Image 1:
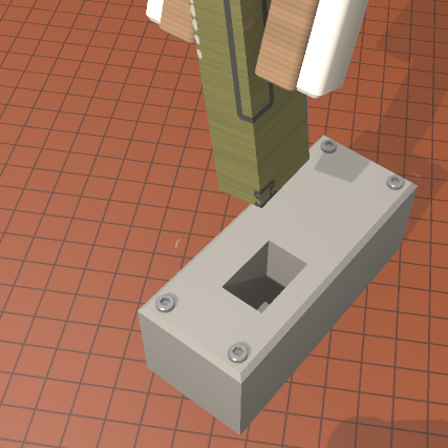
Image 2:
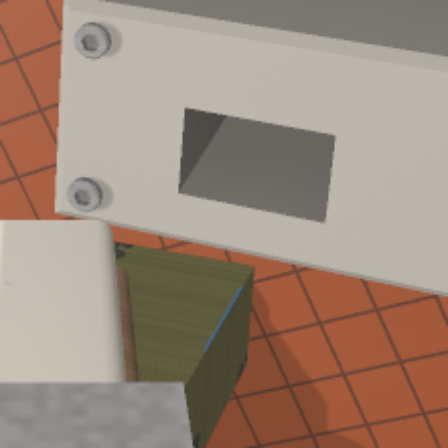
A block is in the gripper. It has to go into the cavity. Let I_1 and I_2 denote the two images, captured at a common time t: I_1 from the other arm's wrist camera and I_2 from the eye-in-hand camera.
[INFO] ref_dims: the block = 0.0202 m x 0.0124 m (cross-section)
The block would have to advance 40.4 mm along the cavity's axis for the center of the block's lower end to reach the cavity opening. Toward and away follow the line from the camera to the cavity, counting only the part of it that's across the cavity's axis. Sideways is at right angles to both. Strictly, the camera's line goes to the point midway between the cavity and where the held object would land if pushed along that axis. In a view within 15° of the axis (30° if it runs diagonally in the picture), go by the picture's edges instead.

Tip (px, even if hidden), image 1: (265, 176)
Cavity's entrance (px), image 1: (265, 275)
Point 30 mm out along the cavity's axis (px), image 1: (269, 203)
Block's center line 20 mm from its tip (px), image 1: (258, 106)
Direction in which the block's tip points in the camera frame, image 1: [0.07, 0.66, 0.75]
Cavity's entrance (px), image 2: (254, 165)
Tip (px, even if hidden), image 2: (167, 298)
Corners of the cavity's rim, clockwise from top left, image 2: (184, 107), (335, 135), (325, 223), (178, 193)
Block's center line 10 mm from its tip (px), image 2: (144, 331)
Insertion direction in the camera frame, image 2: [0.35, -0.32, 0.88]
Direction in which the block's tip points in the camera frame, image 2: [0.34, -0.19, 0.92]
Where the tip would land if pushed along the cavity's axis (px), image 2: (245, 157)
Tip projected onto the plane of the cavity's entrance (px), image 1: (259, 276)

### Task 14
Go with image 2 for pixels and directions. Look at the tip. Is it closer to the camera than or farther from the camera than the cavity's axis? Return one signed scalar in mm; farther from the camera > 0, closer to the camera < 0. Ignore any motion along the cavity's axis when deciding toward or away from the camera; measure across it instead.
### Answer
-0.3

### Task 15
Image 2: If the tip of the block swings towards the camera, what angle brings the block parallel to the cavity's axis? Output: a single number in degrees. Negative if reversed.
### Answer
7.8

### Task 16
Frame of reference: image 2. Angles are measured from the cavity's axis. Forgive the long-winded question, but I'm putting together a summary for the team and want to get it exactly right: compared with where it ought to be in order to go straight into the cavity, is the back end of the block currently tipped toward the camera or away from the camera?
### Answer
Toward

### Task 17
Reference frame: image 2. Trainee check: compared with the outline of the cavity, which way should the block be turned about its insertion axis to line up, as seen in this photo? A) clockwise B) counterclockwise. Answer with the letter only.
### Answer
A

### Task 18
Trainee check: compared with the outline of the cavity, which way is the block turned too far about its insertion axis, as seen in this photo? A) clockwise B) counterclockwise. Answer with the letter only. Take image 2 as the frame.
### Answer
B

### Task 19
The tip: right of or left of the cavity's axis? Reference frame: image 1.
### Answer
Left

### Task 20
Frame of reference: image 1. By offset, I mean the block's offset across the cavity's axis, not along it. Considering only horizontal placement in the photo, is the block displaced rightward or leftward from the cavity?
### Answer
It's displaced leftward.
